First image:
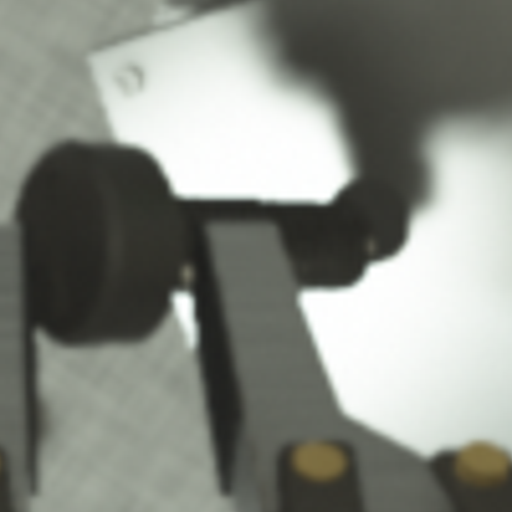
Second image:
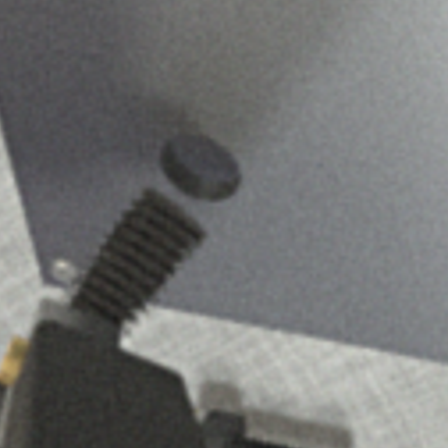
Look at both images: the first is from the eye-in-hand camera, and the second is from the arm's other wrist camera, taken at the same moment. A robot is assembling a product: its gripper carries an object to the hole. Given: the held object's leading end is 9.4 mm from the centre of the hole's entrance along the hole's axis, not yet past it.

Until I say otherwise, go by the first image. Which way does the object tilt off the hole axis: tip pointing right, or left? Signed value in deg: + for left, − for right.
-32.6
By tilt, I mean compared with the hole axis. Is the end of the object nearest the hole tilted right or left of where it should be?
right
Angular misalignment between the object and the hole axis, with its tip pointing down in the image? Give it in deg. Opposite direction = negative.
11.2
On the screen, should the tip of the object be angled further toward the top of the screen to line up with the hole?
Yes
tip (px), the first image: (346, 246)
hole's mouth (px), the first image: (368, 222)
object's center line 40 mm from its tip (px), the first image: (72, 243)
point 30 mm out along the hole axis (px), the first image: (290, 309)
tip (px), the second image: (176, 211)
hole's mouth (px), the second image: (200, 168)
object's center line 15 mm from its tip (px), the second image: (108, 297)
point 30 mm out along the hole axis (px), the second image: (118, 318)
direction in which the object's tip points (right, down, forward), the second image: [0.62, -0.79, 0.04]
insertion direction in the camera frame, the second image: [0.37, -0.72, 0.58]
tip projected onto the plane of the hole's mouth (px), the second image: (199, 168)
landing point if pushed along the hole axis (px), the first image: (368, 221)
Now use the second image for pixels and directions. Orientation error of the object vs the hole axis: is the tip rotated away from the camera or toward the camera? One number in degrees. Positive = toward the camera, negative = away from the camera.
33.8
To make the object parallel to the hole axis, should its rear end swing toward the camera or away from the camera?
toward
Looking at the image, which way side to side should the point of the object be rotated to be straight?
Left
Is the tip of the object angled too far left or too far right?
Too far right
